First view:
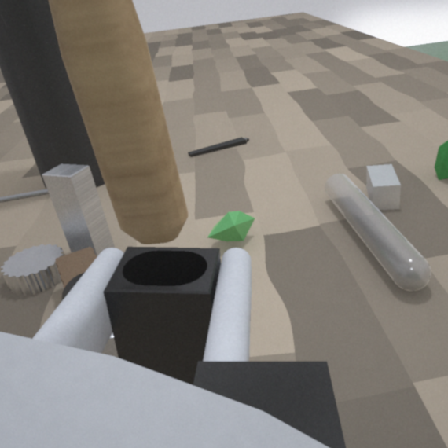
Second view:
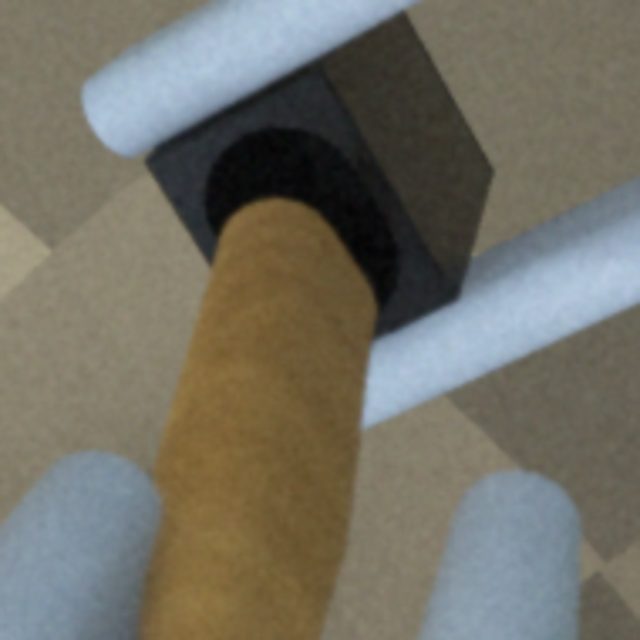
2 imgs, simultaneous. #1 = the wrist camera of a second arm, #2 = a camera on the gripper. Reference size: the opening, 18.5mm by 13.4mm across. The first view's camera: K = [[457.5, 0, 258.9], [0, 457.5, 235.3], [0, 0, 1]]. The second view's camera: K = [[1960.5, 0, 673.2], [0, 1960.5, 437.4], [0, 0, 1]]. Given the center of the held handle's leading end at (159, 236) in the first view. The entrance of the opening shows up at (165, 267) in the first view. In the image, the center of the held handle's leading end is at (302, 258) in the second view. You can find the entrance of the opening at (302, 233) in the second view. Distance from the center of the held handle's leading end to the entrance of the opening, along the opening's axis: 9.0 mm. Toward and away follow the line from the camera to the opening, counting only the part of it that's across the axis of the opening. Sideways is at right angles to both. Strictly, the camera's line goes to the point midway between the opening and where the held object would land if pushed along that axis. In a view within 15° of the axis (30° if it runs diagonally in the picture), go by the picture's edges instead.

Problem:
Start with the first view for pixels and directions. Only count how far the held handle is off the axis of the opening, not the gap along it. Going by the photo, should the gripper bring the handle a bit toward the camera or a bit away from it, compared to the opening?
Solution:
A bit away from the camera, 1.8 mm.

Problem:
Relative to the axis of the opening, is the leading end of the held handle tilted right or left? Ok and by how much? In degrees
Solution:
7° right

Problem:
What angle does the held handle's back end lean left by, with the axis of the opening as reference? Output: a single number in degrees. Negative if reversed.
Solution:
7
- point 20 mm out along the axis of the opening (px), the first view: (153, 183)
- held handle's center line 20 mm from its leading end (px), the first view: (132, 144)
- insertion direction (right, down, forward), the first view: [0.01, 0.86, 0.52]
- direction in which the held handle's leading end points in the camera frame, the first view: [0.13, 0.84, 0.53]
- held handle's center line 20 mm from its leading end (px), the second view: (278, 380)
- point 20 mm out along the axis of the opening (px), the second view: (256, 321)
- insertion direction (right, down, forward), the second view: [0.00, -0.41, 0.91]
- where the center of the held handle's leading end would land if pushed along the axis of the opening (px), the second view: (321, 222)
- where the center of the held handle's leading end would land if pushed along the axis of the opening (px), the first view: (164, 272)

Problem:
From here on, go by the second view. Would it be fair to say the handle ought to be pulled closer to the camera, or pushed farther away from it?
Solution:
pushed
